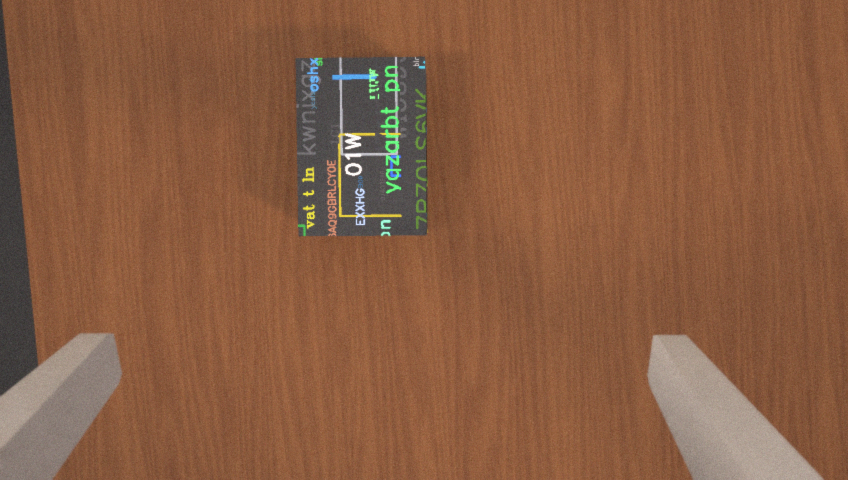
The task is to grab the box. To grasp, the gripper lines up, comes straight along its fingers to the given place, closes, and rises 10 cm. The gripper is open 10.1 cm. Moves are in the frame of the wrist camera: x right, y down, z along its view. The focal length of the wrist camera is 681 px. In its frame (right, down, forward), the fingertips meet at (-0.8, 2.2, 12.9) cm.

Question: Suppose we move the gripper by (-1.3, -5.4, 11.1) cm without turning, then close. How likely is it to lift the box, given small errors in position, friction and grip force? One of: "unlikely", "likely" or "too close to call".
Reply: too close to call

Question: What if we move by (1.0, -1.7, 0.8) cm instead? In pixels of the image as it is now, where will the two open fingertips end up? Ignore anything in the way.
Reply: (186, 265) and (687, 266)

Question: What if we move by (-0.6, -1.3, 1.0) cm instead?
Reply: (108, 282) and (602, 283)
